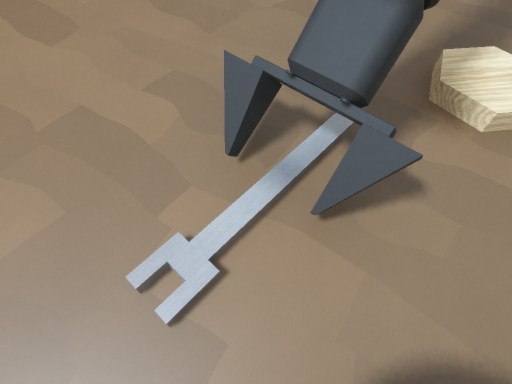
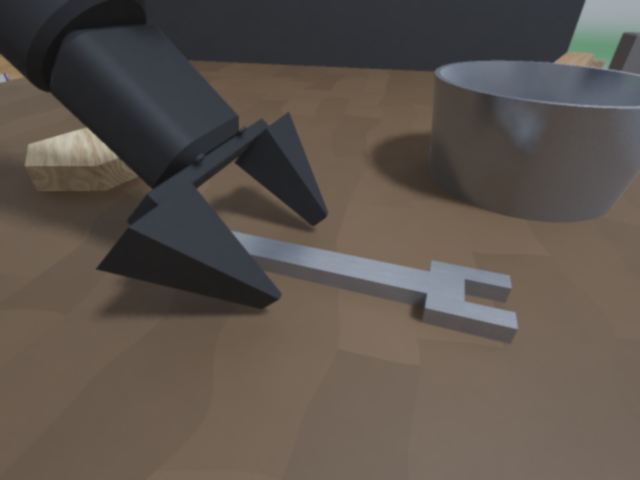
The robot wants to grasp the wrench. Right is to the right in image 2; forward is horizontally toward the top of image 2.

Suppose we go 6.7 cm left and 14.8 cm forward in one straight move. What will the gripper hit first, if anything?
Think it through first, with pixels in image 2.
Path of the gripper's tip: [300, 255] to [225, 143]
Height above the table: 0.9 cm to 0.9 cm
After 3.4 cm, a finger hits the wrench at [250, 253].
Answer: The wrench
